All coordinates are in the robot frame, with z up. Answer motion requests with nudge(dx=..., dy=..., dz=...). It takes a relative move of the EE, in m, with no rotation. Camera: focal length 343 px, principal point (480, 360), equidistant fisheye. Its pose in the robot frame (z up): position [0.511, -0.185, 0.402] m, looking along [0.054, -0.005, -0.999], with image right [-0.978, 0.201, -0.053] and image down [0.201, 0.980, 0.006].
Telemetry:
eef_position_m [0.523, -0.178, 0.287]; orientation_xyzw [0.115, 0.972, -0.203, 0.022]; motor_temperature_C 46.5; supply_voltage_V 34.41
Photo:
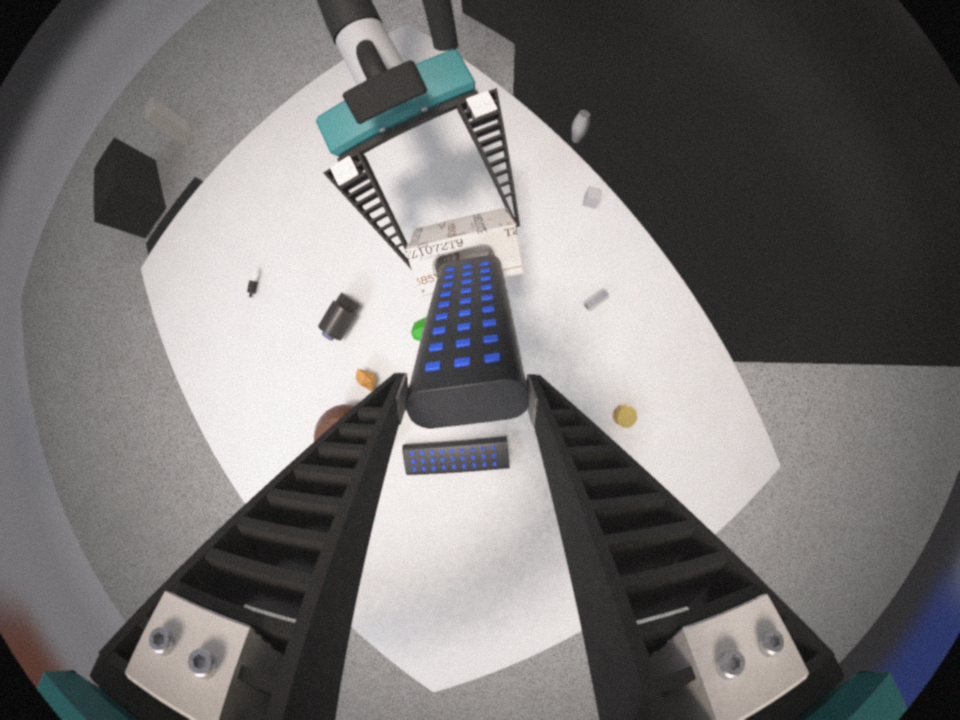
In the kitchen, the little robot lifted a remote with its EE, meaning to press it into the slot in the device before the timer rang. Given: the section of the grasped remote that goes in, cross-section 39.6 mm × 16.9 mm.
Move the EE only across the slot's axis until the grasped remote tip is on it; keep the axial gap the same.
nudge(dx=0.003, dy=0.000, dz=0.000)
